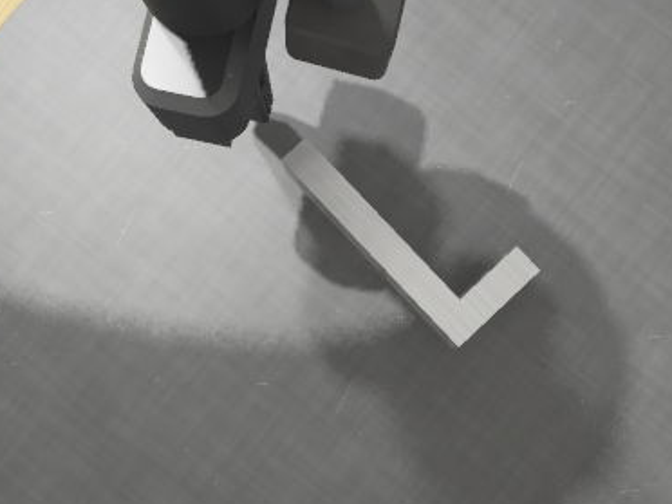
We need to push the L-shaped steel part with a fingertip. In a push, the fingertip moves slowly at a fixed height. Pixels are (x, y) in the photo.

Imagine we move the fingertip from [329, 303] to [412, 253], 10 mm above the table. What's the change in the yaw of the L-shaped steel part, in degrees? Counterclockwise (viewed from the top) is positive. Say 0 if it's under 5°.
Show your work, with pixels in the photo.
In the photo, it goes mostly right.
The center of mass is at [406, 255].
The push's line passes through the center of mass.
Pushing right, through the center of mass, slides it with almost no turn.
Answer: 0
